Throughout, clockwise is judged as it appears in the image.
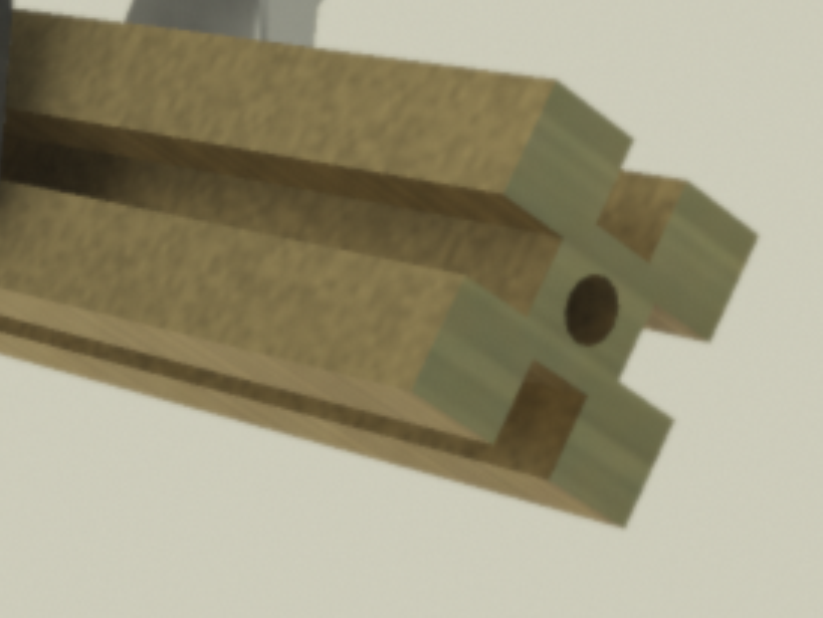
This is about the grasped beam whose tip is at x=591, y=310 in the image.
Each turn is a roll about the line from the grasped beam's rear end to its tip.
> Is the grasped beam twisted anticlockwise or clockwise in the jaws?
clockwise
